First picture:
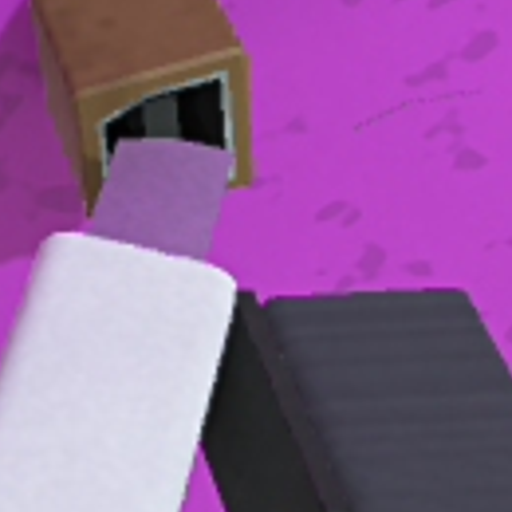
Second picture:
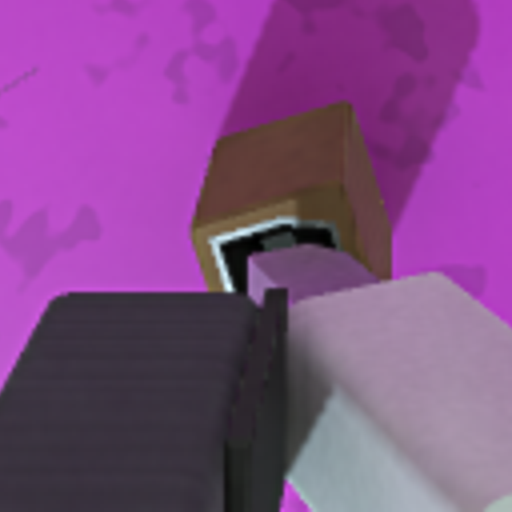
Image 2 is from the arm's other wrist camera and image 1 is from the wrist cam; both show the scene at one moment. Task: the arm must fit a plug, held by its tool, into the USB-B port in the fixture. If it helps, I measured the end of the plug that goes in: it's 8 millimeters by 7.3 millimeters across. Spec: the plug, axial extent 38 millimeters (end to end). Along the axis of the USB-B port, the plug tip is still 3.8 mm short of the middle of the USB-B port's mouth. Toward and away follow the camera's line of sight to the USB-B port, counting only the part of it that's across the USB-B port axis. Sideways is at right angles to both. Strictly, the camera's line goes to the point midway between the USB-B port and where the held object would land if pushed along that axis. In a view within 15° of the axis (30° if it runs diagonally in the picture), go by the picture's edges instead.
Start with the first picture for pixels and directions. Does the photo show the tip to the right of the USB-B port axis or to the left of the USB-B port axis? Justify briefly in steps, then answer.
Tip at [165, 181], USB-B port at [165, 142]
Gap along the axis ≈ 3.8 mm
Pushed straight in, it lands at [150, 148]
Its miss has a component of 16.4 px left
Scale that way ≈ 15.56 px/mm
Offset = 16.4 / 15.56 = 1.1 mm
Answer: left
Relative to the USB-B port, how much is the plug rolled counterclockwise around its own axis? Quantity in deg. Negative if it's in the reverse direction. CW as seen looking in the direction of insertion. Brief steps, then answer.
Across its tip, its midline runs from [110, 168] to [220, 194]
Matched to the USB-B port, that would run from [109, 180] to [222, 182]
So it's rolled about 17° clockwise
Answer: -17
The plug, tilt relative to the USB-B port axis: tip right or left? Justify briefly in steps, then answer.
Tip at [165, 181]
20 mm back along its center line: [97, 393]
If it were straight, that would be at [254, 383]
The difference has a component of 146.9 px left
At about 17.55 px/mm, that's 146.9 / 17.55 = 8.4 mm
Its back end leans asin(8.4 / 20) = 25° that way, so its tip points right
Answer: right
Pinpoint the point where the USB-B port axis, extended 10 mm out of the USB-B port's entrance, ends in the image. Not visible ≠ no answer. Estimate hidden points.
[206, 232]
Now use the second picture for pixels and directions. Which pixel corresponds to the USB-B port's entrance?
[289, 282]
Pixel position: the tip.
[298, 304]
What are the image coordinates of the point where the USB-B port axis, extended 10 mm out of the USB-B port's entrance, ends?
[276, 360]
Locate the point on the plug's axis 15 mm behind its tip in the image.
[385, 391]
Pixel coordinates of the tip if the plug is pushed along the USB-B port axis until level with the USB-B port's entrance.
[302, 276]
